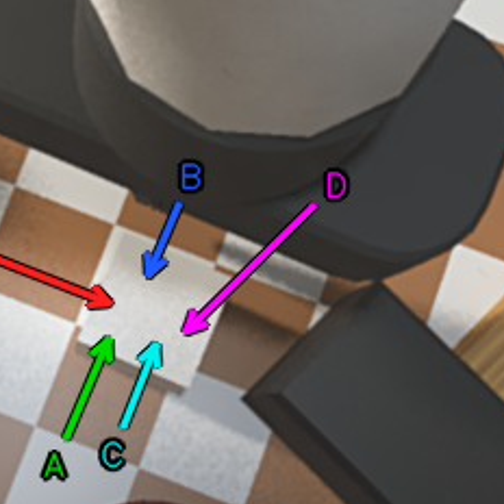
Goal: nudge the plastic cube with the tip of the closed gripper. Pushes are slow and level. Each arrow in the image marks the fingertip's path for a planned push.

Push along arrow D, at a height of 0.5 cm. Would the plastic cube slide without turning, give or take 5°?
No.
